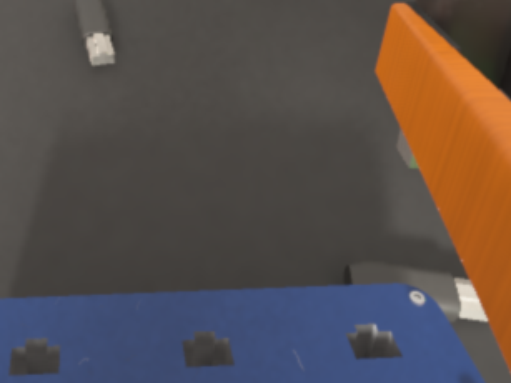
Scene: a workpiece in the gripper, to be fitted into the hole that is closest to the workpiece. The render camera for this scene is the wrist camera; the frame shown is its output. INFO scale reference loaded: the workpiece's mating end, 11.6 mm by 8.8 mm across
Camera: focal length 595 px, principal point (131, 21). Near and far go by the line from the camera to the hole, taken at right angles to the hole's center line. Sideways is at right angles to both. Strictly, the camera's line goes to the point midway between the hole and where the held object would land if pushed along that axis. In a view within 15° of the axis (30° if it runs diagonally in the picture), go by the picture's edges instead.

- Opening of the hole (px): (373, 344)
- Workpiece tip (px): (429, 157)
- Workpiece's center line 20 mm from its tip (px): (448, 78)
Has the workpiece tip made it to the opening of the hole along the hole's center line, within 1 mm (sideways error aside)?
No
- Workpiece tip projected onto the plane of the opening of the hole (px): (370, 338)
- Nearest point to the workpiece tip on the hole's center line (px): (433, 163)
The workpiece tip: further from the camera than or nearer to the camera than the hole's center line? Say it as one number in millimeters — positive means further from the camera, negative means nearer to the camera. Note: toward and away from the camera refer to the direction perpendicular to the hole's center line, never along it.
1.3
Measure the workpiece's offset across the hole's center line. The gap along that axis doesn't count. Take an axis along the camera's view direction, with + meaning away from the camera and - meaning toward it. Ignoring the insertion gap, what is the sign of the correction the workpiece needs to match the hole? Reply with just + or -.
-
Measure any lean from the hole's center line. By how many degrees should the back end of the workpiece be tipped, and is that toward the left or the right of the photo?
3°, toward the right.
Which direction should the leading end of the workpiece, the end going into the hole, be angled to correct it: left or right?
left
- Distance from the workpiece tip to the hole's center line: 1.6 mm
